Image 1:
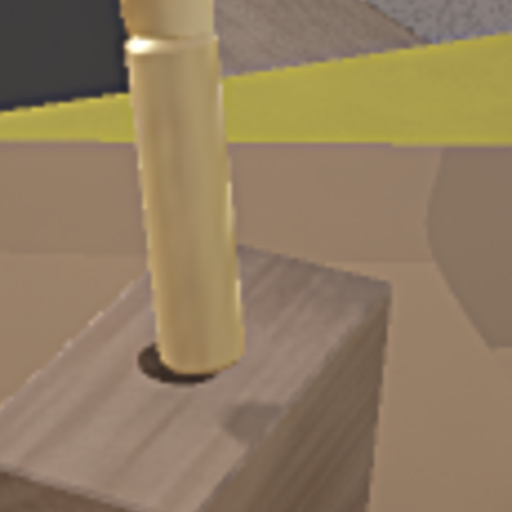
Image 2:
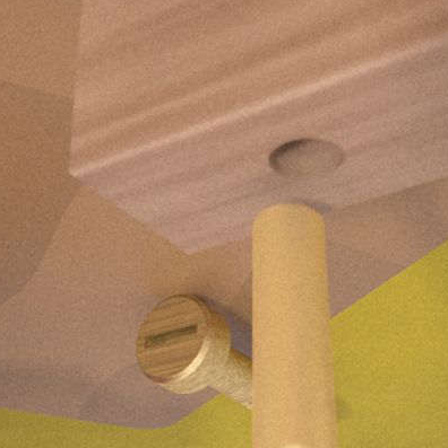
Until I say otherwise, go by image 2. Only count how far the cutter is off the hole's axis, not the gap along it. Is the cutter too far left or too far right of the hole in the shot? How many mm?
Left, 2.7 mm

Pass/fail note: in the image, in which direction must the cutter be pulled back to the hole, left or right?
Right

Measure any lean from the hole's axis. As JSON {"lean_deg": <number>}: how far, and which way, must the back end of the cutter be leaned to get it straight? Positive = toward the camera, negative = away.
{"lean_deg": -12.1}

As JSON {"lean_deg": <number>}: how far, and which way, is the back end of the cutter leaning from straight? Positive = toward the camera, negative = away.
{"lean_deg": 12.1}

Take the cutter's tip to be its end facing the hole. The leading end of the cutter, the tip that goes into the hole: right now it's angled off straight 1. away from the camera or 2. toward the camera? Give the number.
1

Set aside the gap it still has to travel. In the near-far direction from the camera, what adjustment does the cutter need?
Move it nearer the camera.
